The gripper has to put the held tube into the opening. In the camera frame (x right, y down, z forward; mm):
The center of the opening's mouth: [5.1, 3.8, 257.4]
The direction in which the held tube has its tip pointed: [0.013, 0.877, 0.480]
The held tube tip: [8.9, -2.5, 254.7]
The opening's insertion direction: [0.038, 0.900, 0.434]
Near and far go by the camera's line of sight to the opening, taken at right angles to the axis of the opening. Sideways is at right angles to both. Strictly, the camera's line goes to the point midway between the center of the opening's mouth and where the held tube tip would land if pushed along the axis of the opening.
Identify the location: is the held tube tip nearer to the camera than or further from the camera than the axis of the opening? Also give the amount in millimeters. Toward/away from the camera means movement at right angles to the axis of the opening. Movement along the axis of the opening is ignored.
0 mm
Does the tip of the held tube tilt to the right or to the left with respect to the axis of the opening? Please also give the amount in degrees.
1 degree left
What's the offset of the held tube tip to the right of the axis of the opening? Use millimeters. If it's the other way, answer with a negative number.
4
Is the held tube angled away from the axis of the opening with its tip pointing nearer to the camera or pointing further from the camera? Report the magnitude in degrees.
3 degrees further
